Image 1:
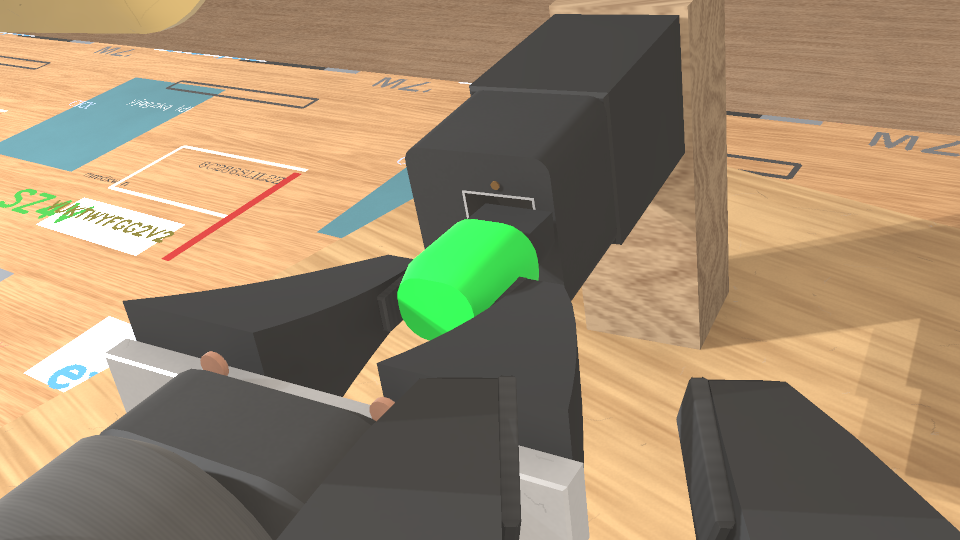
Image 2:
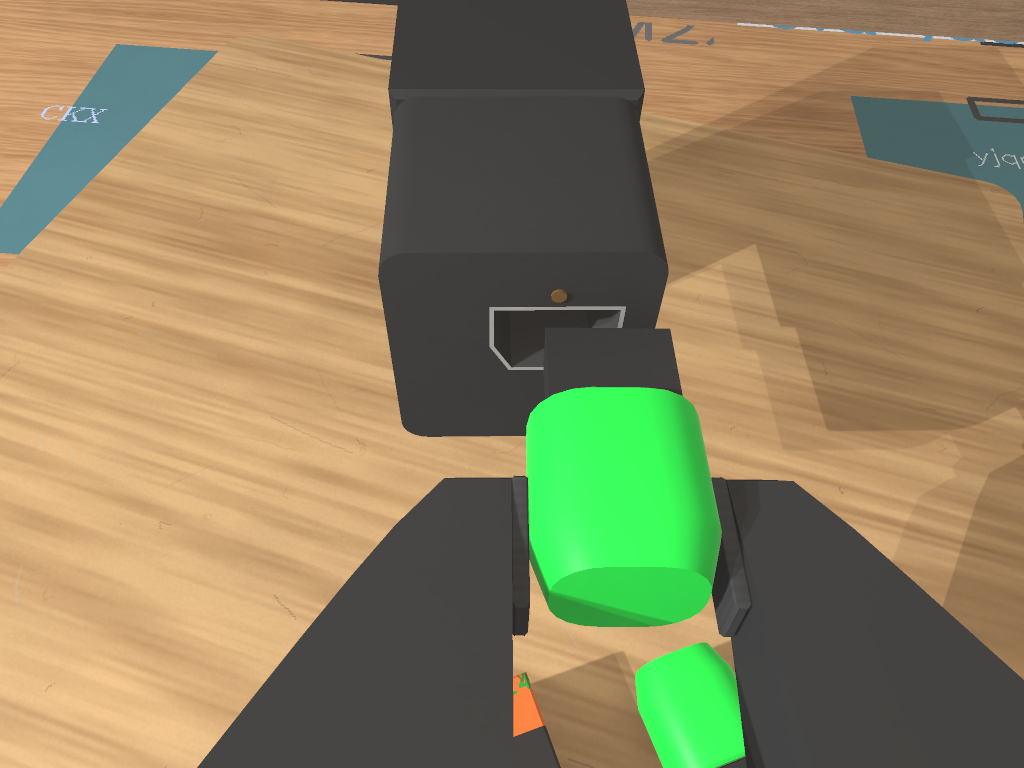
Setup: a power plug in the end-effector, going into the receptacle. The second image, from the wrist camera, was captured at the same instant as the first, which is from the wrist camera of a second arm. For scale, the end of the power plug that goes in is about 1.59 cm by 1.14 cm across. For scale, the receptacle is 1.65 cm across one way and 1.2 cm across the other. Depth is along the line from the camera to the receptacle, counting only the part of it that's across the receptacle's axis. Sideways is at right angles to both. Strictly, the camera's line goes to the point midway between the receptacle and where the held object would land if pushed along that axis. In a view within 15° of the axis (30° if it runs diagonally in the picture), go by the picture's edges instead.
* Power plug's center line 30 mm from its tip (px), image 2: (624, 558)
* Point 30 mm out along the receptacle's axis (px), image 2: (569, 543)
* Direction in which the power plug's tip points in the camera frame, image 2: [0.00, -0.75, 0.66]
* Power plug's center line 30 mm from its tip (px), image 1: (448, 300)
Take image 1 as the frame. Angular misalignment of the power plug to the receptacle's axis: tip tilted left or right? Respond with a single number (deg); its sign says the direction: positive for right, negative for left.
4
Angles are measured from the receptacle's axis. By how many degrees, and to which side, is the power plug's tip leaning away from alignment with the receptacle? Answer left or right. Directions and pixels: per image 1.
4 degrees, right
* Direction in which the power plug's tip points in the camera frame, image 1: [0.49, -0.47, 0.73]
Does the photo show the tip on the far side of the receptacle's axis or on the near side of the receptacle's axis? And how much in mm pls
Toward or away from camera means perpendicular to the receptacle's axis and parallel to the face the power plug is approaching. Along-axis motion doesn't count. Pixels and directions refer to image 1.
Near side, 4.1 mm
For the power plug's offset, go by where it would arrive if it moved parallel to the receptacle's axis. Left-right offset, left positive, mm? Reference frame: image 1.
-4.8 mm
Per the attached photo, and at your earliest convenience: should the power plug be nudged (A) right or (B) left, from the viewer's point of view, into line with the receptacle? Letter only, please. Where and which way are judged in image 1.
B
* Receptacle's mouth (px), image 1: (501, 220)
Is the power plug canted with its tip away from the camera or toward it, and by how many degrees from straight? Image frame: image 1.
Tip away from the camera, 2°
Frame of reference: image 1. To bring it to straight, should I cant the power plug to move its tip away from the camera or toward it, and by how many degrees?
Tip toward the camera, 2°
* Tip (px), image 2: (603, 357)
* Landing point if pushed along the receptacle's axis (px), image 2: (601, 340)
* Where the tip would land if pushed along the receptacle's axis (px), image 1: (527, 224)
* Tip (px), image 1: (521, 231)
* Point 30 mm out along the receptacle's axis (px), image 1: (433, 296)
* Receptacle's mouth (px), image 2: (554, 339)
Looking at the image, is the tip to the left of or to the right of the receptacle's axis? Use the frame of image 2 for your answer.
Right
